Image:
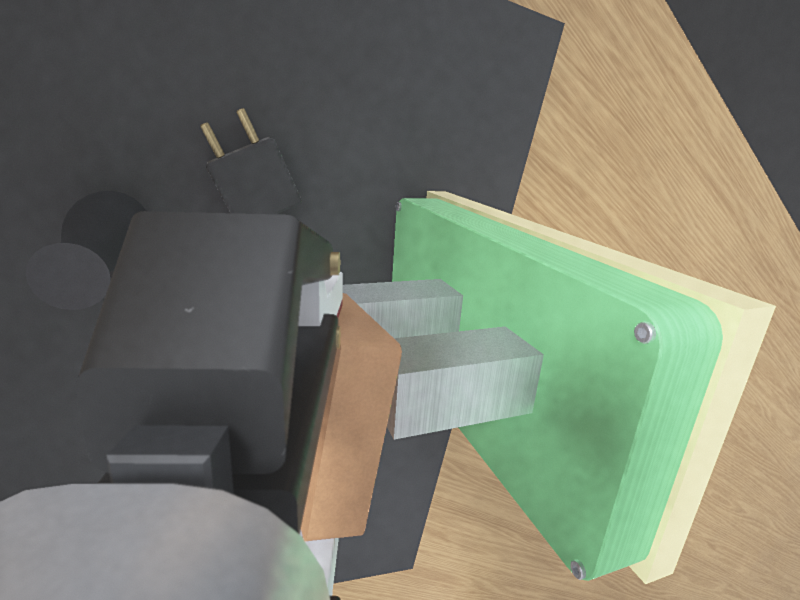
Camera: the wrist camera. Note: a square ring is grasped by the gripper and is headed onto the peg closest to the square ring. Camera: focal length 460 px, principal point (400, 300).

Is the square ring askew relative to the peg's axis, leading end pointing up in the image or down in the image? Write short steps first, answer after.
Leading end at (352, 399)
10 mm back along its center line: (321, 398)
If it were straight, that would be at (321, 403)
The difference has a component of 5.1 px up in the image
At about 3.31 px/mm, that's 5.1 / 3.31 = 1.5 mm
Its back end leans asin(1.5 / 10) = 9° that way, so its leading end points down in the image
So: Down
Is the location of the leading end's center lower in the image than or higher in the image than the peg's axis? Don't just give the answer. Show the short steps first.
Leading end at (352, 399), peg at (383, 388)
Gap along the axis ≈ 11.9 mm
Pushed straight on, it lands at (388, 393)
Its miss has a component of 6.3 px down in the image
Scale that way ≈ 3.09 px/mm
Offset = 6.3 / 3.09 = 2.0 mm
So: Lower
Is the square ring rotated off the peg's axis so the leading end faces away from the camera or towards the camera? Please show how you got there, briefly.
Leading end at (352, 399)
10 mm back along its center line: (321, 398)
If it were straight, that would be at (321, 403)
The difference has a component of 0.5 px towards the camera
At about 0.57 px/mm, that's 0.5 / 0.57 = 0.9 mm
Its back end leans asin(0.9 / 10) = 5° that way, so its leading end points away from the camera
So: Away
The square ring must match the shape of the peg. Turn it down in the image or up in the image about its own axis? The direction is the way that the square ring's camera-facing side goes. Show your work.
Across its leading end, its midline runs from (337, 477) to (369, 314)
Matched to the peg, that would run from (335, 472) to (372, 317)
So it's rolled about 6° up in the image
So: Down
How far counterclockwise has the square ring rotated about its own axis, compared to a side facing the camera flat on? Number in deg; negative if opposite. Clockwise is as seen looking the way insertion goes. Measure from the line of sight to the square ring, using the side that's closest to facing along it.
-26
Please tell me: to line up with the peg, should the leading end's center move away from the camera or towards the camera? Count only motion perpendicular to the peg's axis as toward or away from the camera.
Away
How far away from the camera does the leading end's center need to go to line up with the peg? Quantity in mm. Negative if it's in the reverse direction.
+4.0
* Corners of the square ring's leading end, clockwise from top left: (344, 291), (403, 346), (363, 539), (319, 433)
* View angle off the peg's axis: 72°
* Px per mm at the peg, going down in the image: 3.0
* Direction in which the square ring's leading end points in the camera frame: [0.91, 0.10, 0.41]
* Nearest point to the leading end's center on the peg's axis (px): (349, 393)
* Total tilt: 10°
